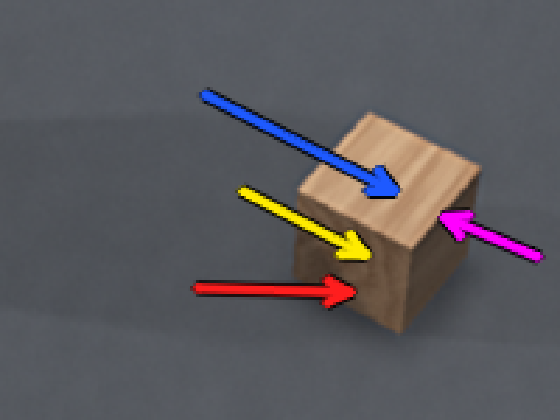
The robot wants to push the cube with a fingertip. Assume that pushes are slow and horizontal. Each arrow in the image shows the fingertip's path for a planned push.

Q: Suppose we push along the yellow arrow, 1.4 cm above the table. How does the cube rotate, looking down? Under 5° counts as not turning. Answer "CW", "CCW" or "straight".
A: CCW
